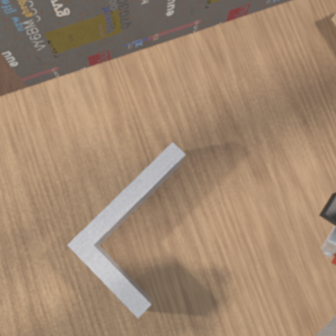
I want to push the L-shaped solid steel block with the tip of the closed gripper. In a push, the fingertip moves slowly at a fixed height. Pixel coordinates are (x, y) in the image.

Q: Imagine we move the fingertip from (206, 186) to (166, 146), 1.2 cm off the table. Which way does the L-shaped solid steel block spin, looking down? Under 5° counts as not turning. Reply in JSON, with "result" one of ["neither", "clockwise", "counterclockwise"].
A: {"result": "counterclockwise"}
